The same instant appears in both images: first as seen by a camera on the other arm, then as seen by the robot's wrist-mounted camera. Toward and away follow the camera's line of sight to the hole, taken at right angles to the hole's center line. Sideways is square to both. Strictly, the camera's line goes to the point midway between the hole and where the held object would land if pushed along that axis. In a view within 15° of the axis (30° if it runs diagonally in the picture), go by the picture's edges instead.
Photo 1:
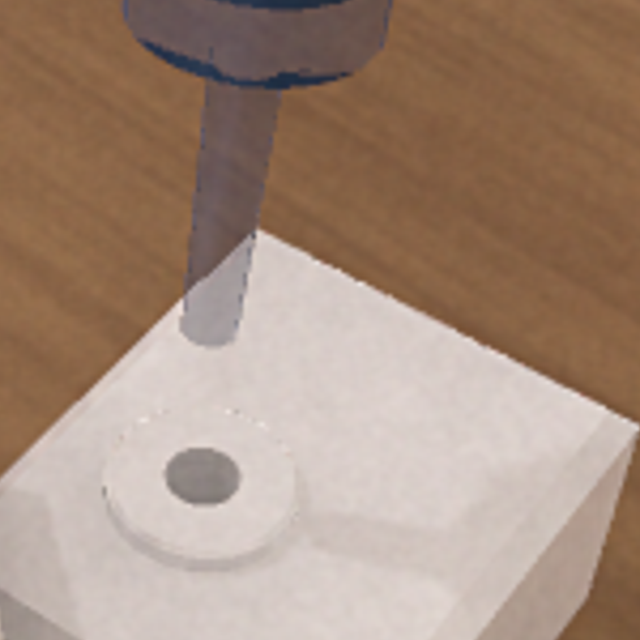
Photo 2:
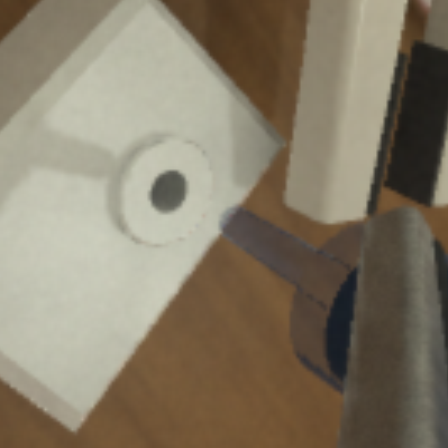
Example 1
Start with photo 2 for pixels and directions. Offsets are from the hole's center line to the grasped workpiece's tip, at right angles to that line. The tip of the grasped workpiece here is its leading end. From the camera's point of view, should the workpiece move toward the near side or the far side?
Toward the near side.
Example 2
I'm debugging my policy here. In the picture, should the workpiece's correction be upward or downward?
Upward
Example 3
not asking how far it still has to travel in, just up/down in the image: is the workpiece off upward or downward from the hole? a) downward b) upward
a
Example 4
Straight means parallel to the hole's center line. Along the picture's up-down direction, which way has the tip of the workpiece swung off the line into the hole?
Upward
